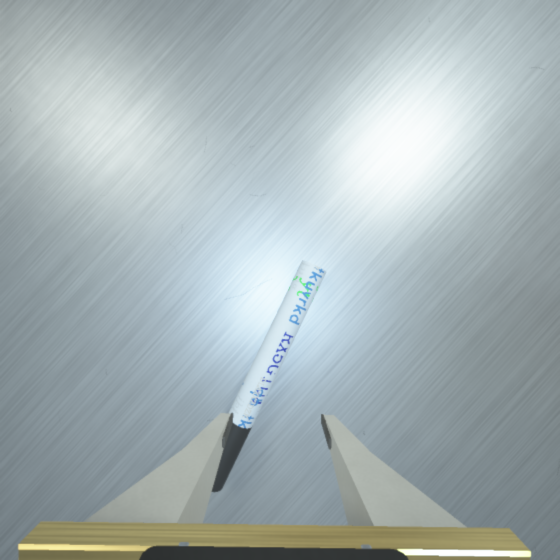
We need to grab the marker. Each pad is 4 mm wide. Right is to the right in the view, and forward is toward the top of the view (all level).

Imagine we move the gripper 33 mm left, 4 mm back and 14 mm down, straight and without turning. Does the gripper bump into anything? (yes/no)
no
